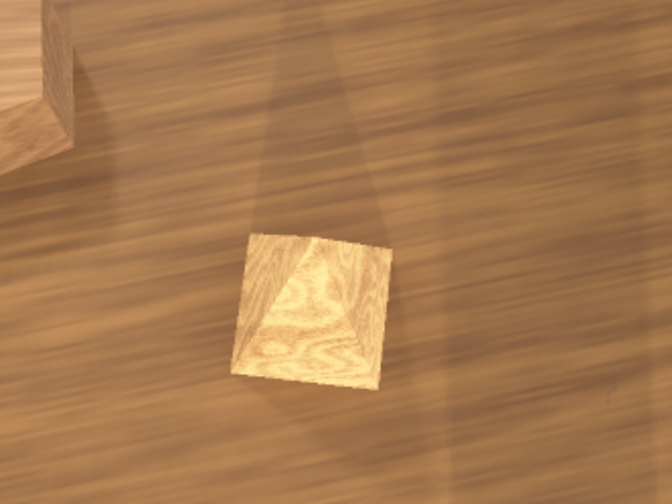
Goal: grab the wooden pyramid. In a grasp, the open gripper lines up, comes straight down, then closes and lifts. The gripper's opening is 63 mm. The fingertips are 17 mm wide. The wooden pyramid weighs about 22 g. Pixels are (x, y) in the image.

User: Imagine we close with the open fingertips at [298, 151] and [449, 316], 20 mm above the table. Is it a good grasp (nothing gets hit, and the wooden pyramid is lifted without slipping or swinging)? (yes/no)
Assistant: no
